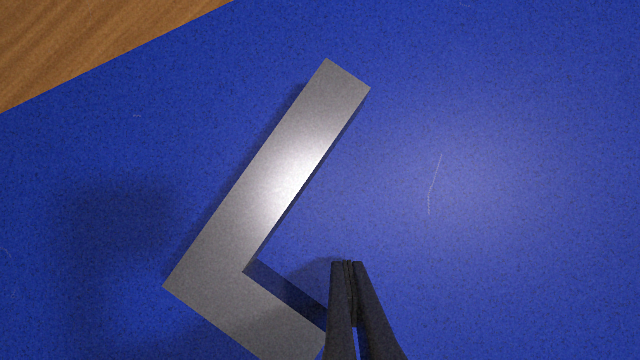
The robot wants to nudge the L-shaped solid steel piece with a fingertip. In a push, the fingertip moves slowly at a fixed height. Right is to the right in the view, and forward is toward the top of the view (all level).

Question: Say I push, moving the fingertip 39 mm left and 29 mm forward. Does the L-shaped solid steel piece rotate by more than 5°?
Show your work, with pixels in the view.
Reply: The push goes from (346, 272) to (251, 200).
In the view, it goes mostly left.
The center of mass is at (274, 220).
The push's line passes through the center of mass.
Pushing left, through the center of mass, slides it with almost no turn.
Answer: No
